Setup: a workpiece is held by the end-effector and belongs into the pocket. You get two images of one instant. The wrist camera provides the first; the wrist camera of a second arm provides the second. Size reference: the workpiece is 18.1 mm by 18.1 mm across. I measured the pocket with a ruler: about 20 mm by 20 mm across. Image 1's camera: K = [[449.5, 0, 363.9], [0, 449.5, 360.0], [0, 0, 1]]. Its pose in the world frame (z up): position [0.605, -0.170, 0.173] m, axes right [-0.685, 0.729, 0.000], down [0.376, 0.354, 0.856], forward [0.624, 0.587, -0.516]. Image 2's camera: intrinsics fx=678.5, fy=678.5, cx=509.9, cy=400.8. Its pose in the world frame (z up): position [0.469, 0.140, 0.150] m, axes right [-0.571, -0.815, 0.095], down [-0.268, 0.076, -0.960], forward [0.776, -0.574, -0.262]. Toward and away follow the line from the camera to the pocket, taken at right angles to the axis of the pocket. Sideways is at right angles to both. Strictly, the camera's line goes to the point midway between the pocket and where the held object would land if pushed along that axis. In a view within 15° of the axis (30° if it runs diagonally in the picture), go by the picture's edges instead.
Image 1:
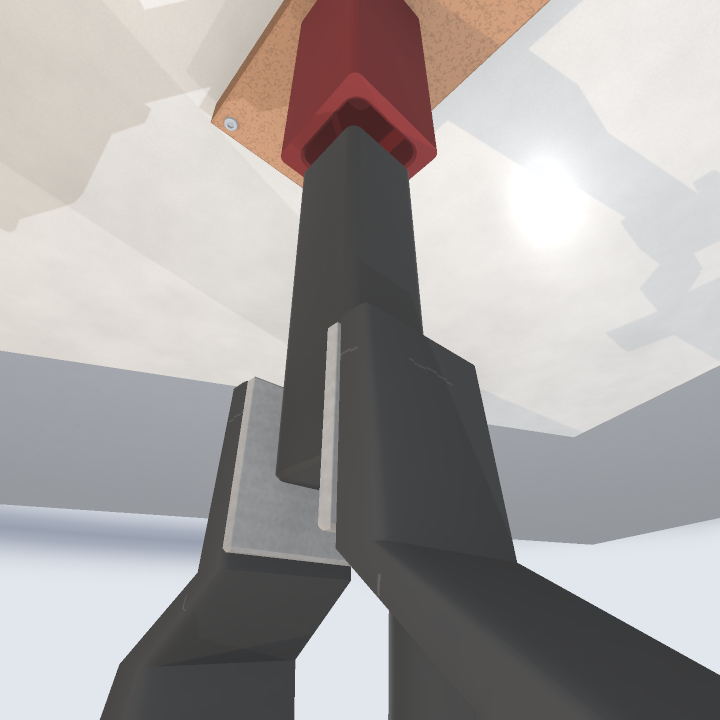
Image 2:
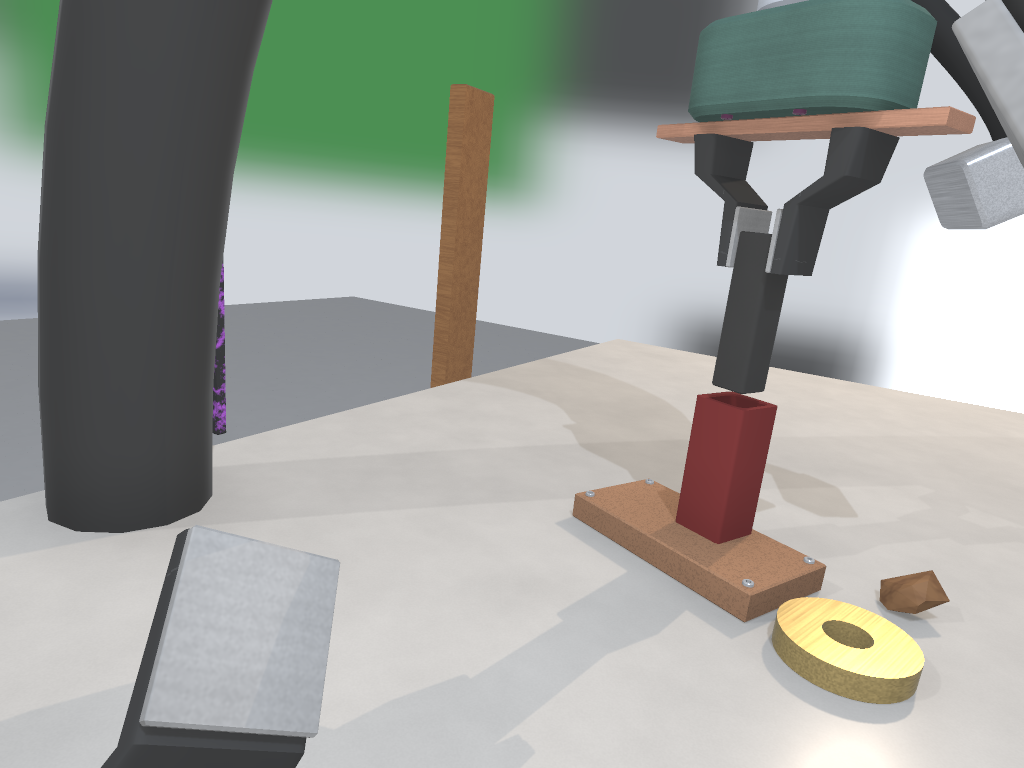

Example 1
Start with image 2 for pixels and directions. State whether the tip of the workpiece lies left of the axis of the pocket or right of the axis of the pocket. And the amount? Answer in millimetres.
0.8 mm left
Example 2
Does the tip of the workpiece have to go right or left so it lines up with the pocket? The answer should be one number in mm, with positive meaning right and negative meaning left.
0.8
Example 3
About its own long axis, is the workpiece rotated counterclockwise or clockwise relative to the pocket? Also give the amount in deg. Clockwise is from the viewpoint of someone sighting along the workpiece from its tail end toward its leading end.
0.0°
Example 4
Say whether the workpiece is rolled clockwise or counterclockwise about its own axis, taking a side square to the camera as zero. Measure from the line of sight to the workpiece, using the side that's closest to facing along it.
clockwise
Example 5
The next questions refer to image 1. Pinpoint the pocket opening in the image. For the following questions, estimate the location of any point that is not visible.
(358, 155)
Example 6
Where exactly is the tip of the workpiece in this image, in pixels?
(356, 173)
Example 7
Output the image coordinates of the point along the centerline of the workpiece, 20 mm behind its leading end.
(355, 236)
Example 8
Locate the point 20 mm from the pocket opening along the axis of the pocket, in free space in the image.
(358, 215)
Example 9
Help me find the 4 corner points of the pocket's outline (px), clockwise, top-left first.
(355, 93), (419, 153), (360, 204), (298, 157)
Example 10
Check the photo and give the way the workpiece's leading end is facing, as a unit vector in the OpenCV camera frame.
[-0.01, -0.85, 0.52]
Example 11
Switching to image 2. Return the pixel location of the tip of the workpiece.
(737, 388)
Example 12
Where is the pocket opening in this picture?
(737, 400)
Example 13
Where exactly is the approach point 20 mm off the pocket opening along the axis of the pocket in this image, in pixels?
(745, 358)
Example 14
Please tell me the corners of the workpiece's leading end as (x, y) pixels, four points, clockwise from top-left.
(711, 384), (734, 382), (764, 391), (741, 394)
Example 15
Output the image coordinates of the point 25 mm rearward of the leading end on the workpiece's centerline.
(748, 335)
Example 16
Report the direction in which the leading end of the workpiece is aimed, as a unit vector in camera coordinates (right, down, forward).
[-0.10, 0.96, 0.27]
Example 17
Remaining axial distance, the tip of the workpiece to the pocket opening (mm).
5.7 mm
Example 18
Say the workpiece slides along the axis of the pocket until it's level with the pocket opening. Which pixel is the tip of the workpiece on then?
(735, 399)
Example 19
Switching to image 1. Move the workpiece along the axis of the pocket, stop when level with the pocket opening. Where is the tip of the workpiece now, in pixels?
(356, 158)
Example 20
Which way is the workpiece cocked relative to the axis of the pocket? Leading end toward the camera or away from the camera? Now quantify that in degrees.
0.4° away
